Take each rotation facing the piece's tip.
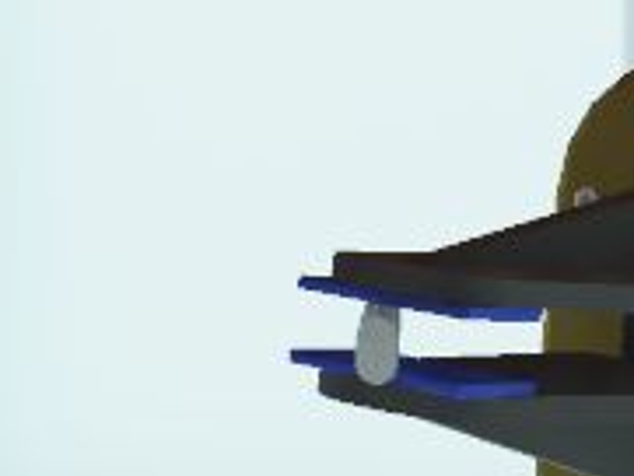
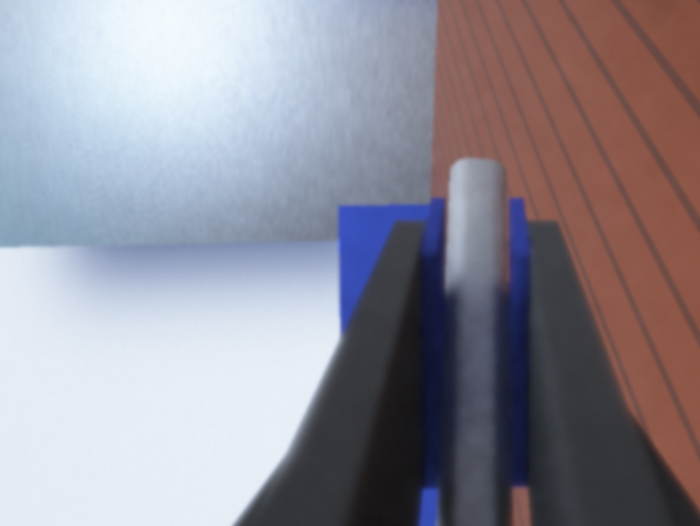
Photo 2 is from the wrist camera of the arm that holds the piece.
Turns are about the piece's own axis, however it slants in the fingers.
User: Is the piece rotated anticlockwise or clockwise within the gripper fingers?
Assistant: Anticlockwise
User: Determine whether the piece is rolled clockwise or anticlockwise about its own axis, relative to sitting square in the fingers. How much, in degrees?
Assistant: Anticlockwise, 5°
